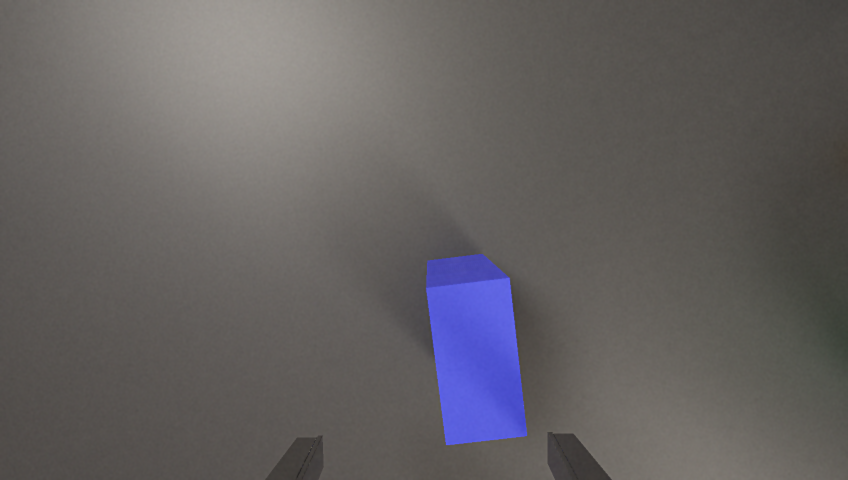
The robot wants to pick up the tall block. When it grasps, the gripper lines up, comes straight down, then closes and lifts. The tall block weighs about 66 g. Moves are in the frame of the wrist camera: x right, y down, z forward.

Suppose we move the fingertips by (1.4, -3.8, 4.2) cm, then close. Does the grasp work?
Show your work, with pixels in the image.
Open fingertips: (384, 298) and (552, 295)
Their height above the table: 2.3 cm
Way in: clear.
The fingers overlap it by 4.0 cm from their tips.
Width at the pads: 2.4 cm
Once gripped, the pads press on it head-on.
Weight: about 66 g
Center of mass: (467, 331), 1.1 cm horizontally from the middle of where it's gripped
The pads can hold that.
Answer: Yes

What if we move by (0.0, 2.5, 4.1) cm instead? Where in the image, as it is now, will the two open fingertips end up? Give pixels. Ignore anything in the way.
(348, 464) and (516, 462)

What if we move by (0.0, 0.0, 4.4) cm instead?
(349, 396) and (515, 393)

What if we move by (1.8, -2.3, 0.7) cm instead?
(387, 364) and (599, 360)

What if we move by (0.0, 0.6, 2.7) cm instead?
(340, 430) and (525, 427)

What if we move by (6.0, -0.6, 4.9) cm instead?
(501, 377) and (662, 374)
